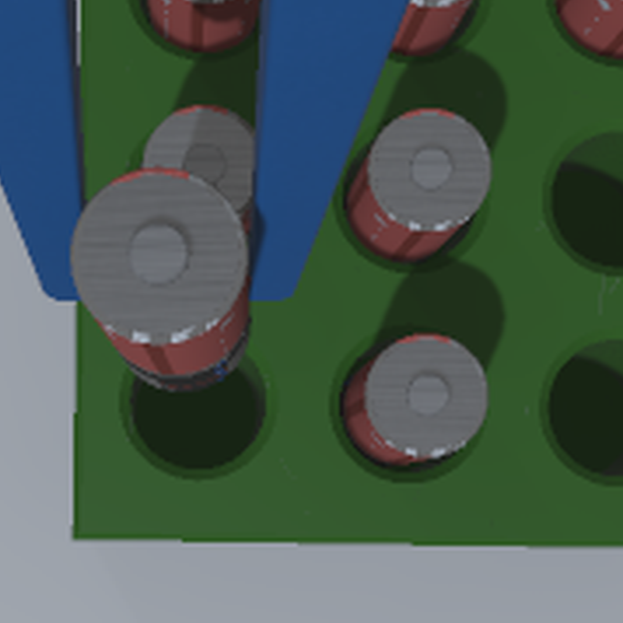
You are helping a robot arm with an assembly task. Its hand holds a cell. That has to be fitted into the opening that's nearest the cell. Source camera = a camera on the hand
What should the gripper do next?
Tilt the cell's tail end 3° to the right, pivoting on its bottom. Shift the cell 2.3 mm to the right and 5.6 mm toward the bottom of the picture. Then guide it straight in.
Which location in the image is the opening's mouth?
(198, 400)
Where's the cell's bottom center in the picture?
(182, 323)
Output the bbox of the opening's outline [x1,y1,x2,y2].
[130, 332, 266, 468]
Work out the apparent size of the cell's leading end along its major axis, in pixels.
138
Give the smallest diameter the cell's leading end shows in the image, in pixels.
136
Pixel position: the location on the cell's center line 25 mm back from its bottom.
(172, 293)
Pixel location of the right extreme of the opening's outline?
(267, 400)
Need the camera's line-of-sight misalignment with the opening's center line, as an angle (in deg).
3
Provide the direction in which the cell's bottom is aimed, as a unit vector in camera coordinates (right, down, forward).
[0.04, 0.03, 1.00]
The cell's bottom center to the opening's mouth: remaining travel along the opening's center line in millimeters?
Unclear from nearly end-on: probably 35 to 62 mm. A side view would help.
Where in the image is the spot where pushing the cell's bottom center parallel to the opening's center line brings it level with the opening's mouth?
(180, 355)
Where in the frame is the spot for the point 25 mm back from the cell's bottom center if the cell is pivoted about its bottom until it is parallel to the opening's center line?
(184, 298)
